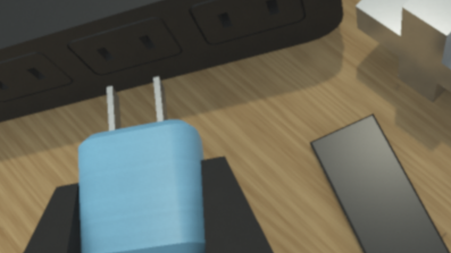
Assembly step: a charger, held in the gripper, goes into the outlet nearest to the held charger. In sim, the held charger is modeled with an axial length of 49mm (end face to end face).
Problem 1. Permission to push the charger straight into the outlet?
Not yet. Tilt the charger's tail end 4 deg away from the camera, pivoting on its tip. Roll it 6 deg counterclockwise, as seen from its tail end. Move the charger 2 mm left and 4 mm away from the camera. Then guide it straight in.
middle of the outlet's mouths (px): (126, 48)
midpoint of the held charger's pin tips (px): (135, 86)
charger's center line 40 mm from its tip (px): (147, 230)
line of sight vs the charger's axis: 59 deg
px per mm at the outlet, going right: 3.6
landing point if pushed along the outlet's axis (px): (130, 40)
